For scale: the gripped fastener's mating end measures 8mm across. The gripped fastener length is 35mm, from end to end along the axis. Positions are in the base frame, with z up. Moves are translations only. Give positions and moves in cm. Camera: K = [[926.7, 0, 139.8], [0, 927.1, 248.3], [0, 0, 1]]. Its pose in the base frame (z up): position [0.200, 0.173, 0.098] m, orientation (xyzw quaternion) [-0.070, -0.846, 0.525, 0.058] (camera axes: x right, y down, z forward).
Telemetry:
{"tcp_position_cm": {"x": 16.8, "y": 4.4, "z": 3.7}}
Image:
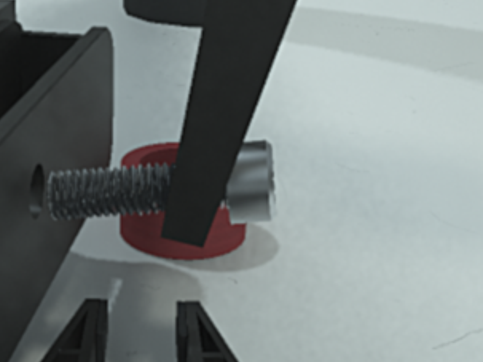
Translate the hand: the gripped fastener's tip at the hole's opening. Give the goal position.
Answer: {"x": 17.0, "y": 4.2, "z": 3.7}
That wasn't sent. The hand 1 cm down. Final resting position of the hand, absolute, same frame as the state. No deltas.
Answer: {"x": 16.8, "y": 4.4, "z": 2.7}
